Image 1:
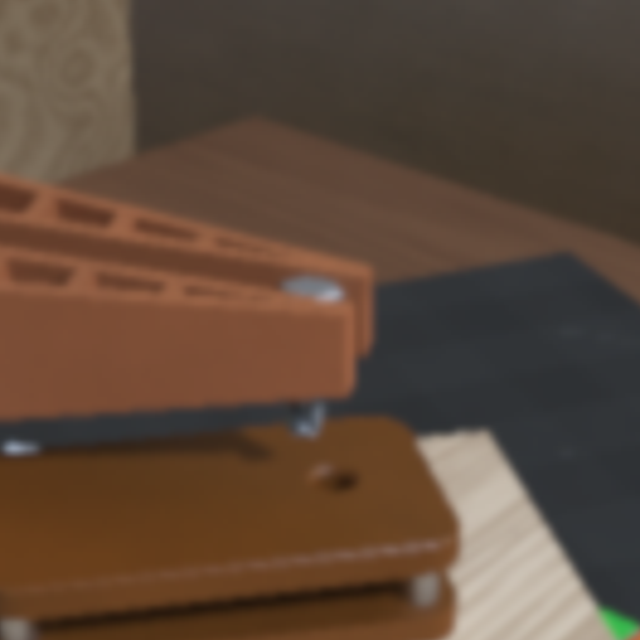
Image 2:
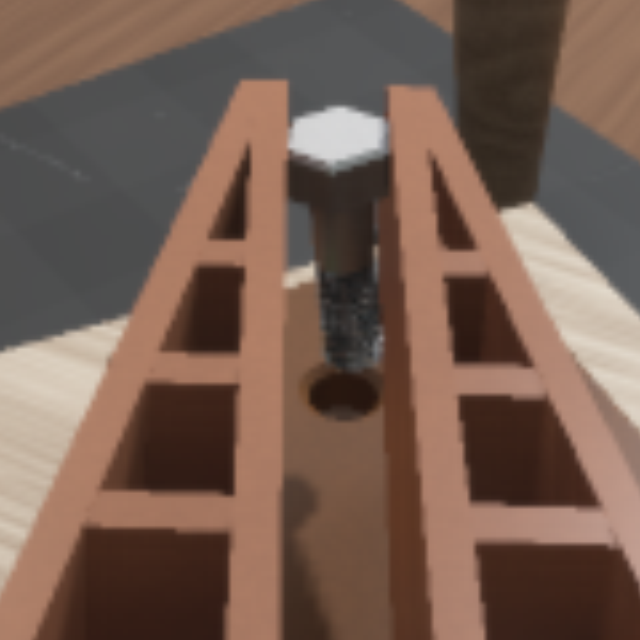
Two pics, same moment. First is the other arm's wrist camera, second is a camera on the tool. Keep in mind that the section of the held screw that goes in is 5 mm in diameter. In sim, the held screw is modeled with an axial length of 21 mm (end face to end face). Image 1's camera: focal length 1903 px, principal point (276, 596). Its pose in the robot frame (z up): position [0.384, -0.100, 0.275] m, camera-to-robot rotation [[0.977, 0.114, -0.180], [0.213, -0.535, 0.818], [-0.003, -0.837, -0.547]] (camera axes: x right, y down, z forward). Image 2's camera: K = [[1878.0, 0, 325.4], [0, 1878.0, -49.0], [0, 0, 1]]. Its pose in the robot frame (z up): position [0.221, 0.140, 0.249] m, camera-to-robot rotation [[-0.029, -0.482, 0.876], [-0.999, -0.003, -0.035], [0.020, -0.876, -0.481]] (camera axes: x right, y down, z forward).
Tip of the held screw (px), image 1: (303, 429)
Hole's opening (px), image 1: (333, 478)
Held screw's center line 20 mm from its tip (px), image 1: (311, 293)
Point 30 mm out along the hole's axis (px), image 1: (336, 282)
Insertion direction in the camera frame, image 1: [0.00, 0.84, 0.55]
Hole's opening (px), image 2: (343, 389)
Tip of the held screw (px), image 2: (353, 353)
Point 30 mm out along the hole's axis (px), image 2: (352, 89)
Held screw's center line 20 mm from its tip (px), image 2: (336, 144)
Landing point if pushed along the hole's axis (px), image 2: (351, 425)
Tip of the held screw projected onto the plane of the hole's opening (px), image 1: (303, 476)

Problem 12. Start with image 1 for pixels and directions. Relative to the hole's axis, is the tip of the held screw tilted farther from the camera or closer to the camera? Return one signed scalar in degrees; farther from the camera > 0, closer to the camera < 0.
-5

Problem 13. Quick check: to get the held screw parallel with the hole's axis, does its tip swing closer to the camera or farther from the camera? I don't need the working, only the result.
Farther

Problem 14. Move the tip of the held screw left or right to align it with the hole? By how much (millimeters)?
Right, 4.4 mm

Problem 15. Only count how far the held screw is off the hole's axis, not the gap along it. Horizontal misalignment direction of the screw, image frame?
left

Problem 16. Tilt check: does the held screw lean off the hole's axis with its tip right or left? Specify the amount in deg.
Left, 3°

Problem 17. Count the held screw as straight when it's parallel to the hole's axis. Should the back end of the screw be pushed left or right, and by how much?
Left, 3°

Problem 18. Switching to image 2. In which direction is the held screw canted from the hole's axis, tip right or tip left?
Right

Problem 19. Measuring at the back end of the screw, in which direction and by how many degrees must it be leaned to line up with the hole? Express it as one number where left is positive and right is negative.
-5°
